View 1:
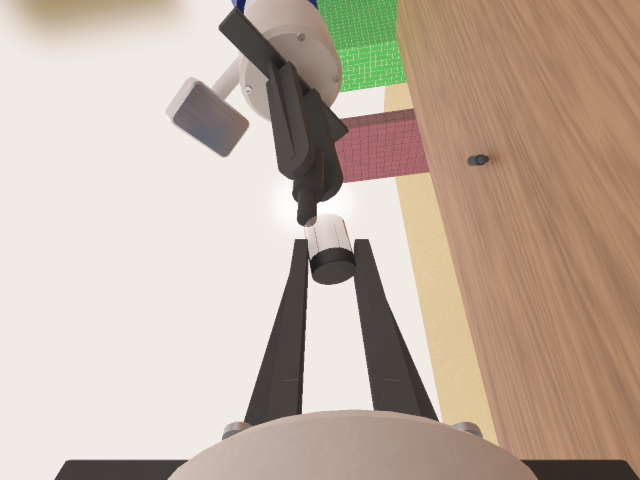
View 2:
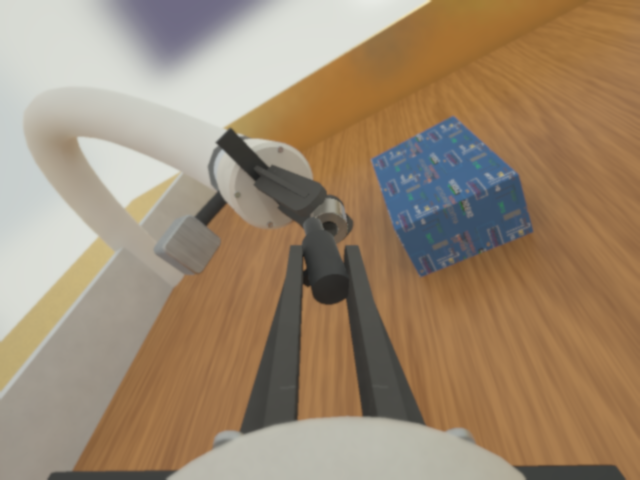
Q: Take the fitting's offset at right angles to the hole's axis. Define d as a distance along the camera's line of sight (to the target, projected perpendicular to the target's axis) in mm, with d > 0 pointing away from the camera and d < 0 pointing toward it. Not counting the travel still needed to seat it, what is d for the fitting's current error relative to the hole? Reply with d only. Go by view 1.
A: -4.9
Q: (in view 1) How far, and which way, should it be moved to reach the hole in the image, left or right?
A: 6.9 mm right
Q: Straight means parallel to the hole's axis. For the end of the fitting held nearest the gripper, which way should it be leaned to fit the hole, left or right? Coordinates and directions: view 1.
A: left
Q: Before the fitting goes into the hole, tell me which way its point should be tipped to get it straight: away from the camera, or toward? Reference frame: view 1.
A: Away
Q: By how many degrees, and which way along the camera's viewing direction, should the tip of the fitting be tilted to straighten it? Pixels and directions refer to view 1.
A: 6° away from the camera
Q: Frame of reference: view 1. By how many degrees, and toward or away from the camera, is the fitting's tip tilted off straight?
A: 6 degrees, toward the camera.
